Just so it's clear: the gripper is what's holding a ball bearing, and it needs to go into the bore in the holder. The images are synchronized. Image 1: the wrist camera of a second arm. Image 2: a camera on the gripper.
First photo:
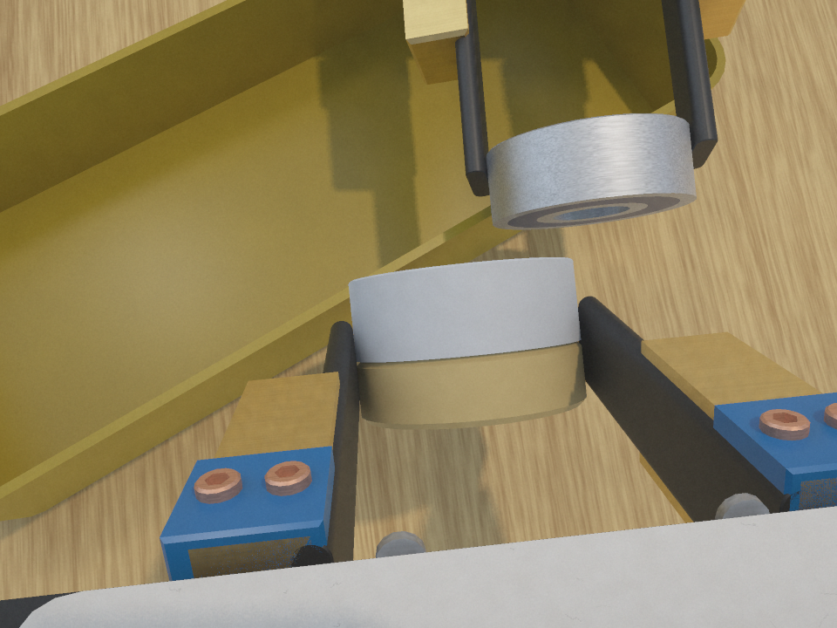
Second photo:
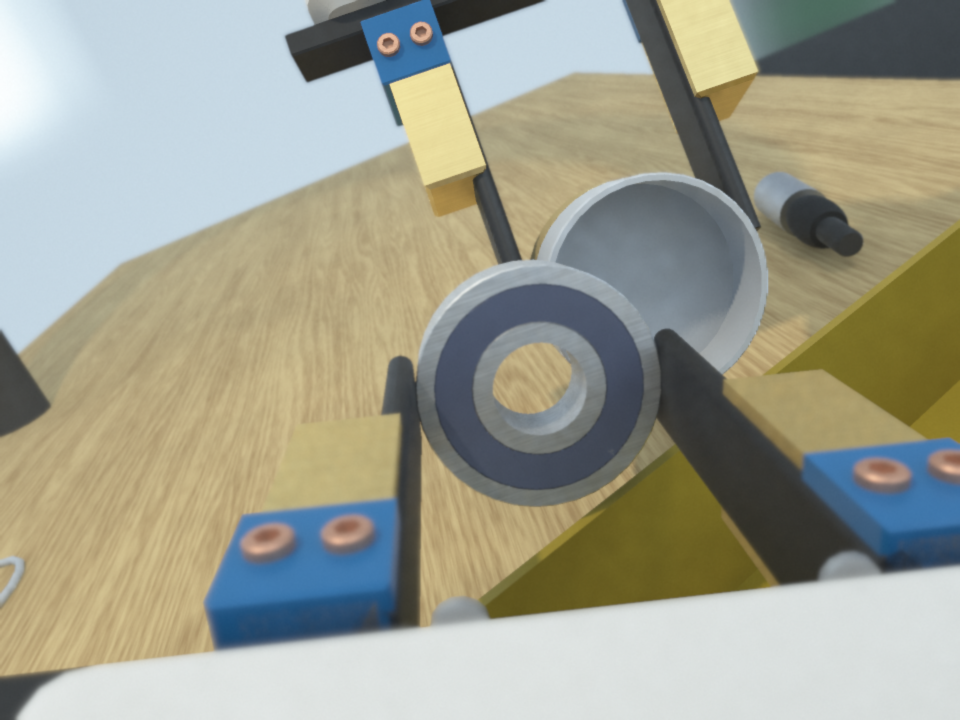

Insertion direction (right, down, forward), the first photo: [0.10, 1.00, -0.01]
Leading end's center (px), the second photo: (529, 372)
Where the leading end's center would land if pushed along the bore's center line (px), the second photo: (523, 362)
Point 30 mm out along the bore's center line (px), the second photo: (704, 304)
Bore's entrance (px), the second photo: (657, 289)
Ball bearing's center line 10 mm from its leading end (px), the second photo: (535, 382)
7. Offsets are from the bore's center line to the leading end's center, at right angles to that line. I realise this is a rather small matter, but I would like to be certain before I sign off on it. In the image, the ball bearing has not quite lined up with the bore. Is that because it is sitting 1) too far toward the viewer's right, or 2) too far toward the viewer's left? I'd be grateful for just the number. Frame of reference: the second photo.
2
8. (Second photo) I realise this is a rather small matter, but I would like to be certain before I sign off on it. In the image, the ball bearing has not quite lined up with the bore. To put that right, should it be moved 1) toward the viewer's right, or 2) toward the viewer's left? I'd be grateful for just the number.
1
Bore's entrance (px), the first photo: (459, 271)
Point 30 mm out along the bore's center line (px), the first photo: (445, 136)
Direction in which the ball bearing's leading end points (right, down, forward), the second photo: [-0.06, -0.18, 0.98]
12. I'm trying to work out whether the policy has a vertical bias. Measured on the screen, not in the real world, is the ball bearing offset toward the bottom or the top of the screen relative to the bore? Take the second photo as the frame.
Bottom
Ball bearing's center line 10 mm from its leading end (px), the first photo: (586, 170)
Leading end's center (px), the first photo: (591, 213)
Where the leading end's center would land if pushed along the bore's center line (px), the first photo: (595, 260)
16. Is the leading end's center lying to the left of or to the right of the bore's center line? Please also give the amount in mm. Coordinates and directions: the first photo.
30.4 mm right
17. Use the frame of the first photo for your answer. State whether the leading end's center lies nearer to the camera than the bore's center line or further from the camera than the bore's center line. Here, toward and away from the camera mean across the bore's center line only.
Further
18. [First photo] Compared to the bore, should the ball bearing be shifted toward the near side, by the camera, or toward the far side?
Toward the near side, 12.1 mm.
